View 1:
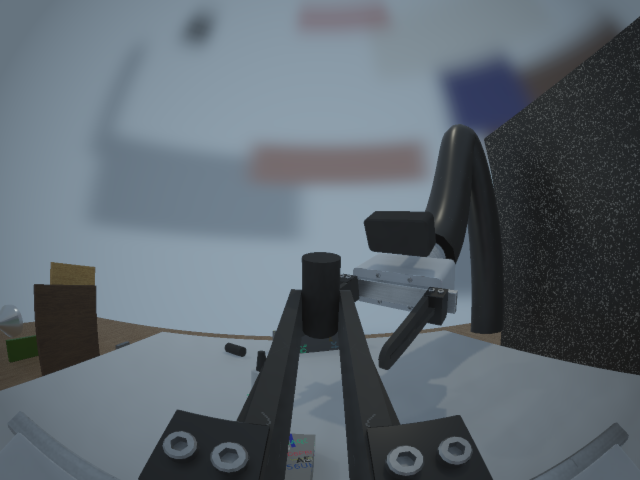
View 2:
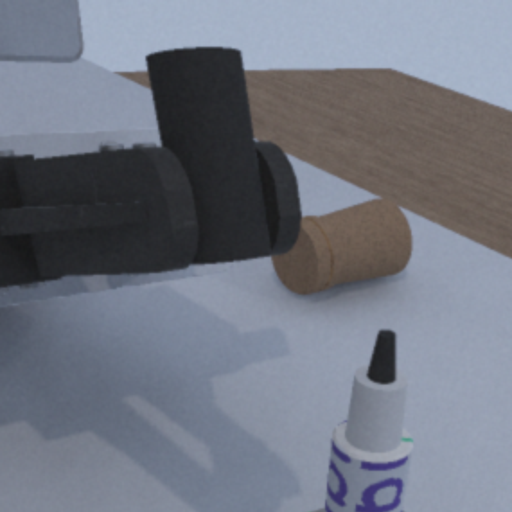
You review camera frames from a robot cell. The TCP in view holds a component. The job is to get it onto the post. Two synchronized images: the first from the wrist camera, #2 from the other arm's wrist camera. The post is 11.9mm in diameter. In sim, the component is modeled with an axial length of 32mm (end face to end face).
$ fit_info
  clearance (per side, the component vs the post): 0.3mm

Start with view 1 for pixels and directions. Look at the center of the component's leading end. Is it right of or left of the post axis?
Right

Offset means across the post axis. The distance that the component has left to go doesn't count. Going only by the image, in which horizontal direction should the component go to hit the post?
Leftward
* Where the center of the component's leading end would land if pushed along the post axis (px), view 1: (319, 361)
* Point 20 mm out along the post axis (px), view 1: (260, 311)
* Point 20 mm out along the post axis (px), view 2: (400, 233)
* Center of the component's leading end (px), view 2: (227, 259)
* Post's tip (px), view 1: (261, 351)

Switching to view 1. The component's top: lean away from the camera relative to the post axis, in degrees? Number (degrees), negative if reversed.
-20.7

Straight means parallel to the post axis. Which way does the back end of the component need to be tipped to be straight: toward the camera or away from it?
The back end needs to be tipped away from the camera.
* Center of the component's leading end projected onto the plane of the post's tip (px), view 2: (226, 333)
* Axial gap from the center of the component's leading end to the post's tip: 1.41 cm
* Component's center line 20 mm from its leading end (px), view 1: (320, 286)
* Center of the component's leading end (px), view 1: (320, 329)
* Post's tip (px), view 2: (387, 333)

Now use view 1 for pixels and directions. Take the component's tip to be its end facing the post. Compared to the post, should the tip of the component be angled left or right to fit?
Left.
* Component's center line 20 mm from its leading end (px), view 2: (207, 134)

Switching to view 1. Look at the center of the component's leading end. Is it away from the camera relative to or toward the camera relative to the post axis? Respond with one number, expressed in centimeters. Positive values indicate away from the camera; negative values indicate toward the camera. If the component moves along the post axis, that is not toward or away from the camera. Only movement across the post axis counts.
-1.48

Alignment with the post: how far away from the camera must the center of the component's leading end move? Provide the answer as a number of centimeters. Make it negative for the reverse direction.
+1.48
